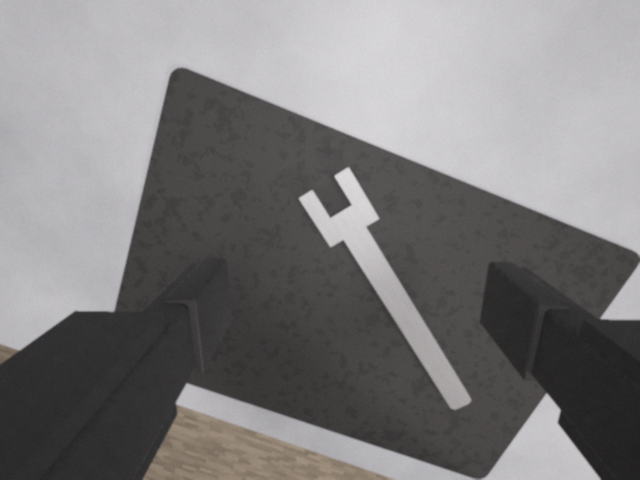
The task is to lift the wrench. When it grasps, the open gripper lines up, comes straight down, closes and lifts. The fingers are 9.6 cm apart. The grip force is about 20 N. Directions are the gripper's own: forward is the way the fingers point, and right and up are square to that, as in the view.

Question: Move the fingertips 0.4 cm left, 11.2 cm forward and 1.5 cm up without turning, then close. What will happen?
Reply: It swings in the fingers, since they grip too far from its center of mass.

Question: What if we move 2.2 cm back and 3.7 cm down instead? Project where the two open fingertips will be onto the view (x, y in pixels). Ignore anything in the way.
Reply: (220, 412) and (494, 418)

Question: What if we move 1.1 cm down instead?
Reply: (232, 315) and (479, 319)

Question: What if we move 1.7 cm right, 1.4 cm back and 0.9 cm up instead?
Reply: (267, 284) and (556, 288)
